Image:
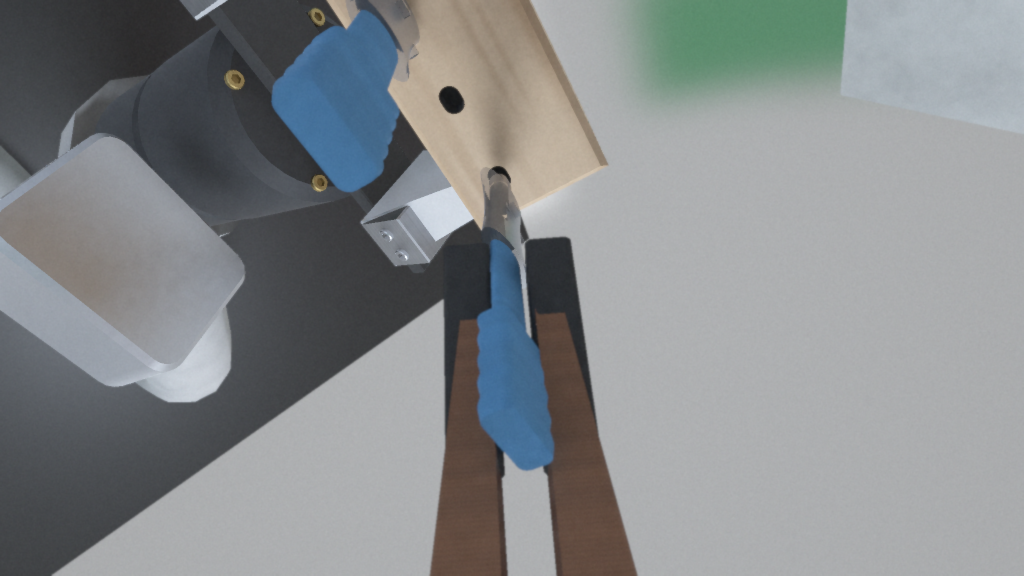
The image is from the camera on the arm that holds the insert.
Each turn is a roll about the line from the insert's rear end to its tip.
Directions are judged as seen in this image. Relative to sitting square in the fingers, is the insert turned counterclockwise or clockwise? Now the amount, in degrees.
Counterclockwise, 25°
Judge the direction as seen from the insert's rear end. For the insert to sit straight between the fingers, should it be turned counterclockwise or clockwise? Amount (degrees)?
Clockwise, 25°
